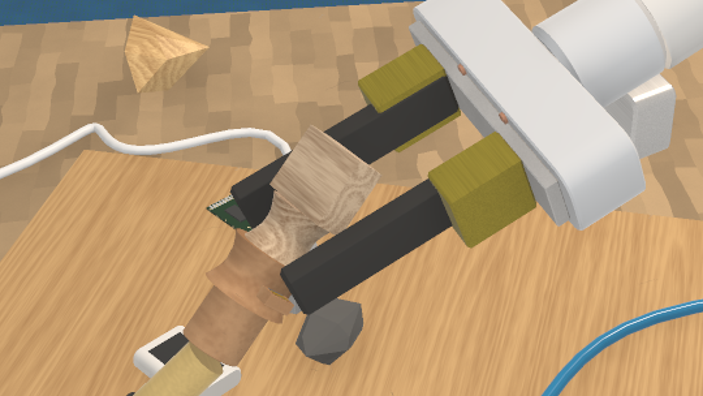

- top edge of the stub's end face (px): (190, 340)
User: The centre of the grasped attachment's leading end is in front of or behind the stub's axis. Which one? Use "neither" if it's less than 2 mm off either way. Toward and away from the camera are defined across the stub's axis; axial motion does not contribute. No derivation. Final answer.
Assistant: neither
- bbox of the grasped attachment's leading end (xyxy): [182, 330, 236, 367]
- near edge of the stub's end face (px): (200, 362)
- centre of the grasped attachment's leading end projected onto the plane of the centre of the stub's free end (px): (204, 353)
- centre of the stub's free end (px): (206, 357)
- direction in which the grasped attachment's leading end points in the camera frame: [-0.56, 0.83, -0.08]
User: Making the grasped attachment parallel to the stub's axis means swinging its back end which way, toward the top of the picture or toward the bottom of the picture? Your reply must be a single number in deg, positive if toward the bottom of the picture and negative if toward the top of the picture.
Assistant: 12
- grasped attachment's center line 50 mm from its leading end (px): (284, 238)
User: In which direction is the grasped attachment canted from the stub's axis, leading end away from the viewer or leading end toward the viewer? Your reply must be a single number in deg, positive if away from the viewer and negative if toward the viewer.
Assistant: -6
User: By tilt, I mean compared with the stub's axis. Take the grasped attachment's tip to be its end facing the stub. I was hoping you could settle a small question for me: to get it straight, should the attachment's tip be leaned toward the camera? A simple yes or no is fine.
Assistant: No
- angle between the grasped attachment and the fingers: 26°
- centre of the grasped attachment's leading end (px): (209, 348)
